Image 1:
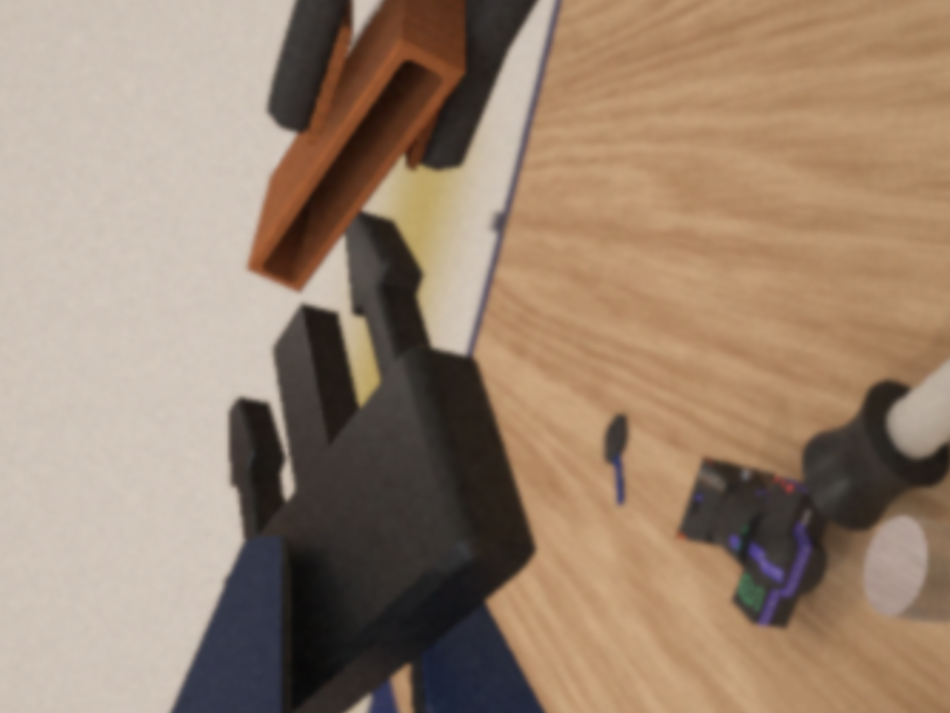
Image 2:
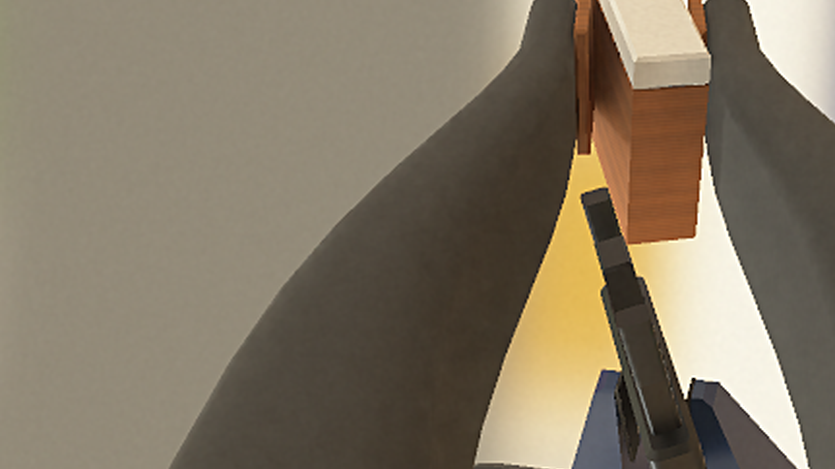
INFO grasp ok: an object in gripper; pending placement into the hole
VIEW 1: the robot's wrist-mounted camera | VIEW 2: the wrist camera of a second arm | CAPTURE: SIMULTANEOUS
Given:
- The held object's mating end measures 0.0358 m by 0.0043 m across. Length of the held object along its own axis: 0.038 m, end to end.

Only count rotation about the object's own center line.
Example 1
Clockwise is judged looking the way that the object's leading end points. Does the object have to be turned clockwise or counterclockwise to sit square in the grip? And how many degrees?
Counterclockwise, 26 degrees
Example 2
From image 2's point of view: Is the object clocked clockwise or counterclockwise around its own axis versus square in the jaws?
Counterclockwise
